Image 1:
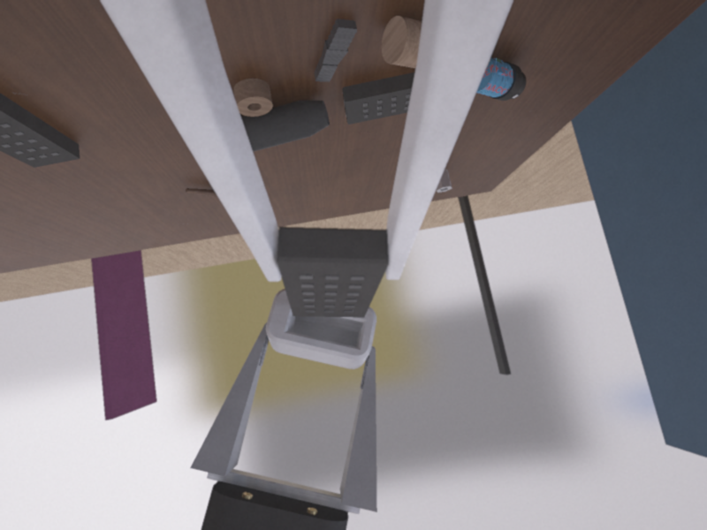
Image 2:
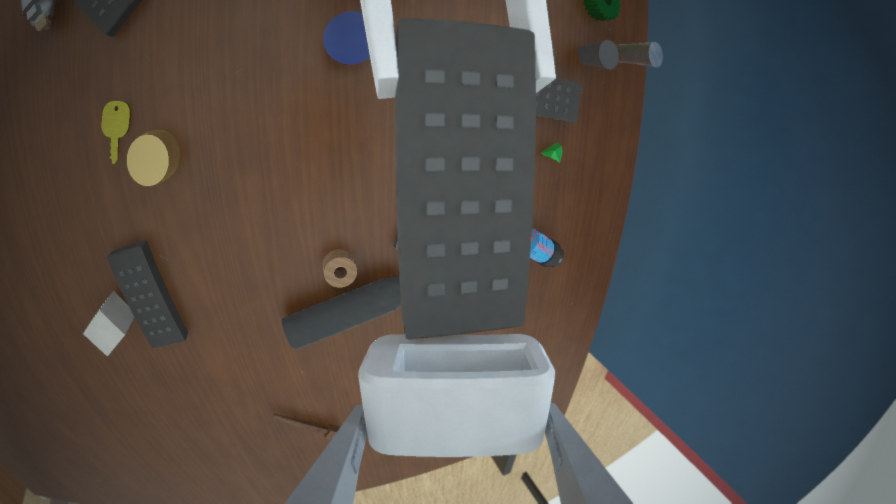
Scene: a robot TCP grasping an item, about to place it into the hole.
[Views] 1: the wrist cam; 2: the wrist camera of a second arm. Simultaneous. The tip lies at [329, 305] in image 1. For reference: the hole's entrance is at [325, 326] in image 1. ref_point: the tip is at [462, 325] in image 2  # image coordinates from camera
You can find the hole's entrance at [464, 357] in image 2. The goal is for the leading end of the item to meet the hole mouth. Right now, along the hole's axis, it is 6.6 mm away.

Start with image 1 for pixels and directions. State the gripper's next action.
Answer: Swing the item's tail end 5° away from the camera, pivoting on its tip. Twist it 12° clockwise, as seen from its tail end. Move the item 0.6 mm left and 10.0 mm towards the camera. Then slide it straight in.
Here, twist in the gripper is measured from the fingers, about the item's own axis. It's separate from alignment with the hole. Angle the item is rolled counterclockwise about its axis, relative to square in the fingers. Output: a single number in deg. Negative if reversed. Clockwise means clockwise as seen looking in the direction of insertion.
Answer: -1
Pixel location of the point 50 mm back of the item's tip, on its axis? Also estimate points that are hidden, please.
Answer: [330, 280]
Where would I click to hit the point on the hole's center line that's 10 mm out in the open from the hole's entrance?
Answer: [326, 321]
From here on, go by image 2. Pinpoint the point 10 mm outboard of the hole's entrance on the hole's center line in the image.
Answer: [465, 329]
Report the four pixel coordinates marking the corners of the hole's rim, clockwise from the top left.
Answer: [403, 346], [523, 345], [532, 367], [397, 368]
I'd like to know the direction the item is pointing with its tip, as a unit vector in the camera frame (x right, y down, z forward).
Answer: [0.00, 0.96, 0.28]
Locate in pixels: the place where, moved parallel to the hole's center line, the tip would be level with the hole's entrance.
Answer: [462, 343]
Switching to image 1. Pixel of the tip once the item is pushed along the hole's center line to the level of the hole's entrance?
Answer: [328, 309]
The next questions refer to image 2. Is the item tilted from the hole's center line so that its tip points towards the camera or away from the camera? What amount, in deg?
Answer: Away, 5°
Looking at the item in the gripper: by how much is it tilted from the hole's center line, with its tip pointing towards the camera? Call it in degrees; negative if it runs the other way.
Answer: -5
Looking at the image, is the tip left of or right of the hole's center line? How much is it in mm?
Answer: Left, 1.0 mm
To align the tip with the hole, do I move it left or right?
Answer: Right
